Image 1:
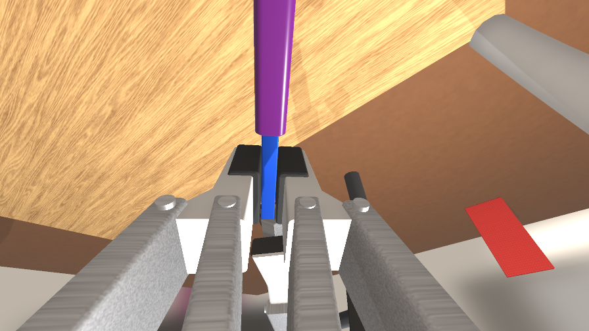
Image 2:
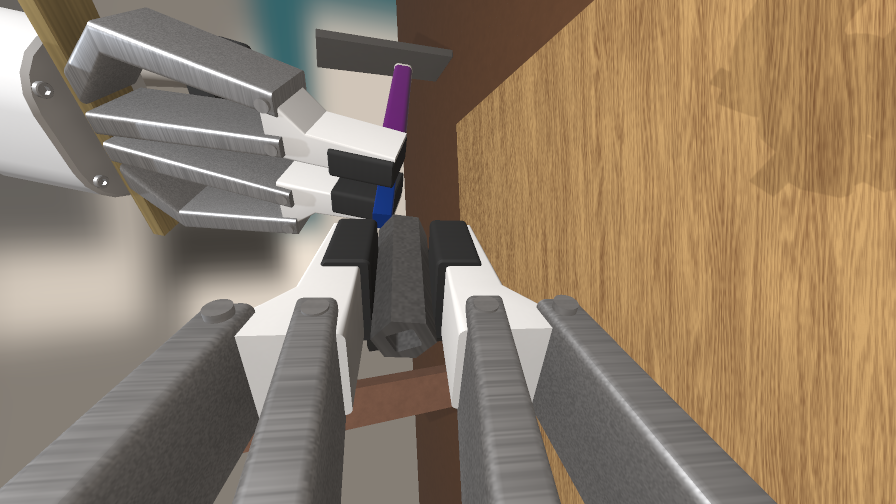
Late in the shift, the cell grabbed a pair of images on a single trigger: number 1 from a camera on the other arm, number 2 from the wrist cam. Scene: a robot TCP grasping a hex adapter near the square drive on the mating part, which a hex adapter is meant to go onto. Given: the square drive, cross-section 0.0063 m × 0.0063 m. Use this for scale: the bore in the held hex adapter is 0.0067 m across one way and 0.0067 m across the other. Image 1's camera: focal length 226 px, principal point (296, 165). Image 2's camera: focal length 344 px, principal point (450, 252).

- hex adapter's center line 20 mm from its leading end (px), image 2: (403, 275)
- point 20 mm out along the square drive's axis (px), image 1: (267, 238)
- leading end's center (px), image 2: (403, 232)
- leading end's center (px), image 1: (272, 213)
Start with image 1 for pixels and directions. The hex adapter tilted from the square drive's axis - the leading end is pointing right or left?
left
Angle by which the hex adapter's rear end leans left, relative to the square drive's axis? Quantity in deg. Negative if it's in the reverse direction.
-5.3
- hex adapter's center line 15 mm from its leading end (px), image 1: (274, 228)
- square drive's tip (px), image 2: (381, 221)
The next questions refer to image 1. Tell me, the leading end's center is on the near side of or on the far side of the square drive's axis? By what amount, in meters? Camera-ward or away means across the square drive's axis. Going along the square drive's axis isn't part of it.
0.007 m to the far side
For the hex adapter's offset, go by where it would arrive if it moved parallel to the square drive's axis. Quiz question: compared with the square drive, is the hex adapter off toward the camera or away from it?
Away from it
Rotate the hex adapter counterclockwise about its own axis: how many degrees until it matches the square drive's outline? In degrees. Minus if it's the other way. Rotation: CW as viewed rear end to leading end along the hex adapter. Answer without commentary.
-26.2
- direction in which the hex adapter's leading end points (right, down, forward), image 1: [0.01, -0.76, -0.65]
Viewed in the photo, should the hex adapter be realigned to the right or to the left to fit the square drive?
Left
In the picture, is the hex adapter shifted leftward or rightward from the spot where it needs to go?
It's shifted rightward.
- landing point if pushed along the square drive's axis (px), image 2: (404, 217)
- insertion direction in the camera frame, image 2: [-0.05, -0.71, 0.70]
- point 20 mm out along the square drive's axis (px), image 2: (375, 264)
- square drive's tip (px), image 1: (267, 214)
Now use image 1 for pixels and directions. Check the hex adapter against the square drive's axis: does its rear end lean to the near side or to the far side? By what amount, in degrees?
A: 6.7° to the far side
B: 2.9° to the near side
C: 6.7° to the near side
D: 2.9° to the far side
D
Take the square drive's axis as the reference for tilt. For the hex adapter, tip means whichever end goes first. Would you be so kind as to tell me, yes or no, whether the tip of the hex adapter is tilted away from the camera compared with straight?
No
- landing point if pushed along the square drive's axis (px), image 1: (273, 203)
